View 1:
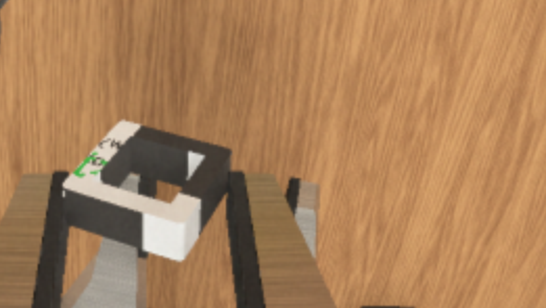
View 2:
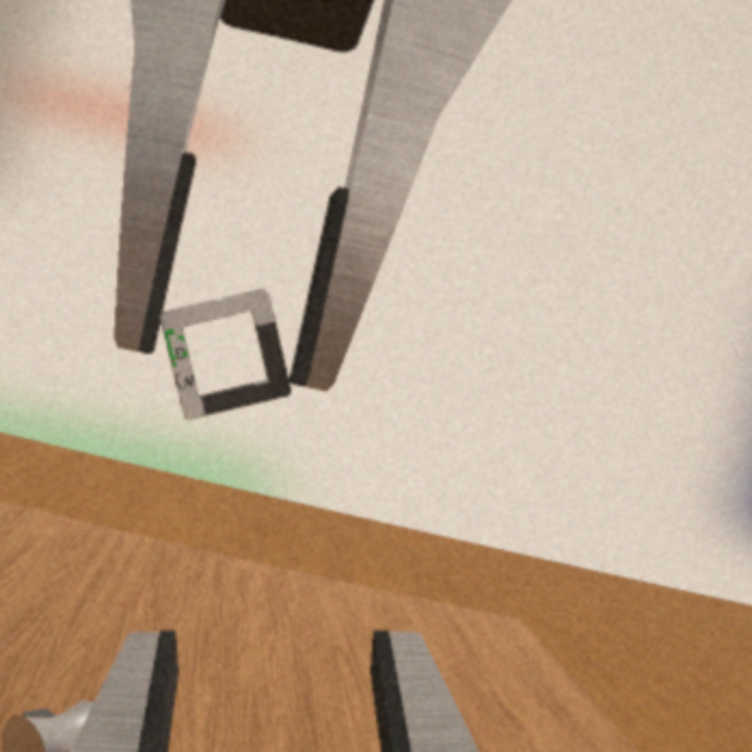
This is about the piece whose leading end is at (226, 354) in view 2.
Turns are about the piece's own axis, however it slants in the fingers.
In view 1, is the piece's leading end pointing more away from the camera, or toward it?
Away

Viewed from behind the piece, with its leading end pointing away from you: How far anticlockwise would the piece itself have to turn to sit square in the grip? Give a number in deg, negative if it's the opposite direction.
25

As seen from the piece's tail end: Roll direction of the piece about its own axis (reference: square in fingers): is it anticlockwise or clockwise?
Clockwise

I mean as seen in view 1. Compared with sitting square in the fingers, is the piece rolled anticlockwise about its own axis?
No
